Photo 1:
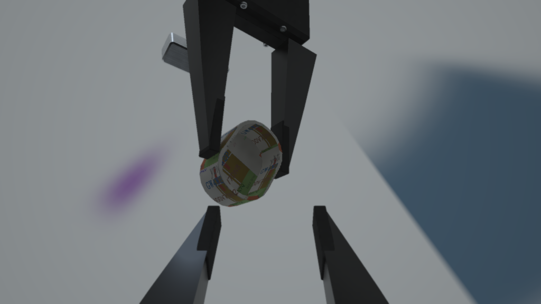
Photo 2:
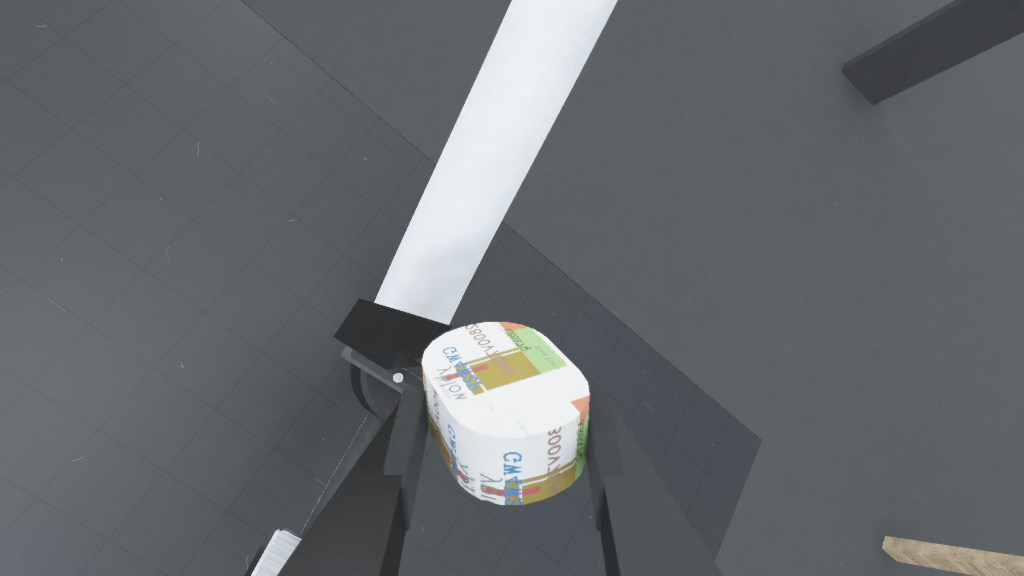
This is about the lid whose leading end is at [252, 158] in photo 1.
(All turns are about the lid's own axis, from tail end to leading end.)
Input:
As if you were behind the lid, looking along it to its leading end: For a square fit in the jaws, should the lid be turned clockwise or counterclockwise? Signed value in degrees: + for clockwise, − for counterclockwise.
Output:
26.4
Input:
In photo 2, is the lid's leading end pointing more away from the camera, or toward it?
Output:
away
